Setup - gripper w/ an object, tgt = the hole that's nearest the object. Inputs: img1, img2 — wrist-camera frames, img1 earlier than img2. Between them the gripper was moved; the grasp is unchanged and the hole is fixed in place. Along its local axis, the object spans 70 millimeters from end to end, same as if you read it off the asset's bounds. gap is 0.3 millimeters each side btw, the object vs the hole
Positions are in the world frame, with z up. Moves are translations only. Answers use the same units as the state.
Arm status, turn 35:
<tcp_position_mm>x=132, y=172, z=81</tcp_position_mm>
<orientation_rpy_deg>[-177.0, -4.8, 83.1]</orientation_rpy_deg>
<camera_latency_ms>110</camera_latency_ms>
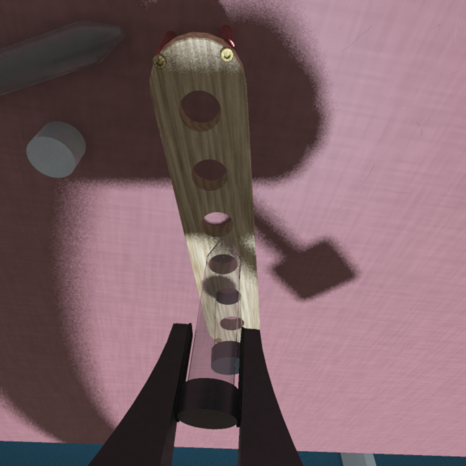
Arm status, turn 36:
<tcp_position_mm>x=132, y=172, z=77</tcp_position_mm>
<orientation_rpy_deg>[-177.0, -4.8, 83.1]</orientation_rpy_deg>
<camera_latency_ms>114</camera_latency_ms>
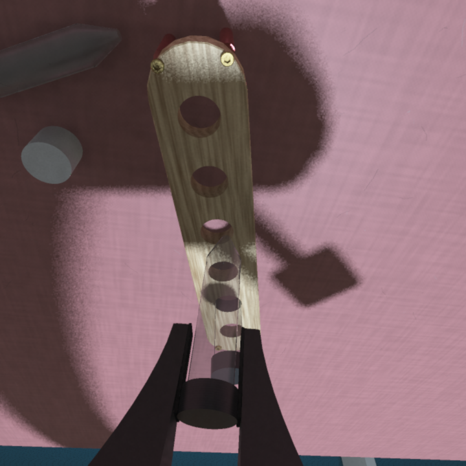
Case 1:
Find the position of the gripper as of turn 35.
x=132, y=172, z=81
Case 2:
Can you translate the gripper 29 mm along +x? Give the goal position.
x=161, y=172, z=77
